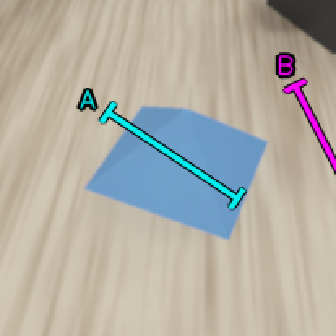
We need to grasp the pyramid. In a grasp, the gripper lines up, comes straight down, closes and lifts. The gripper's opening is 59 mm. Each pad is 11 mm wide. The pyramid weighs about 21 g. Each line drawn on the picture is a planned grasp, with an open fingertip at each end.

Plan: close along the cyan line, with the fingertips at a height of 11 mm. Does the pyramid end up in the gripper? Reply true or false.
false
